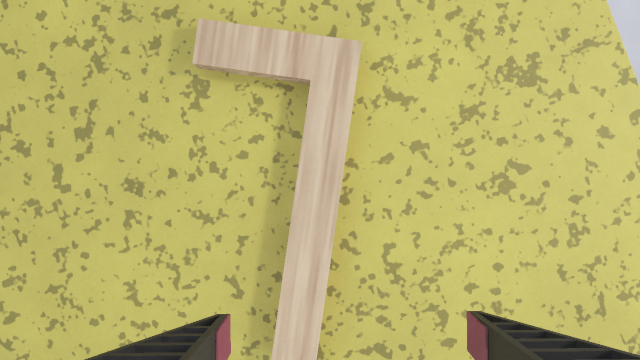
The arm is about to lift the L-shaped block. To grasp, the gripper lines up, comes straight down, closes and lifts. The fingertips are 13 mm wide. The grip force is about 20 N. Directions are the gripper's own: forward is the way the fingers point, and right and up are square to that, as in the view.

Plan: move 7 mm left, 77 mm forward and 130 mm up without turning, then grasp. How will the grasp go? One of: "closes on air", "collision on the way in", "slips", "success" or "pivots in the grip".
collision on the way in

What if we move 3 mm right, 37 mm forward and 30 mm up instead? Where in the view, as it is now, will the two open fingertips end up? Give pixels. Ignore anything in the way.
[254, 231] and [447, 229]

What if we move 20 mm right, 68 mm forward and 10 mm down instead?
[300, 306] and [466, 304]
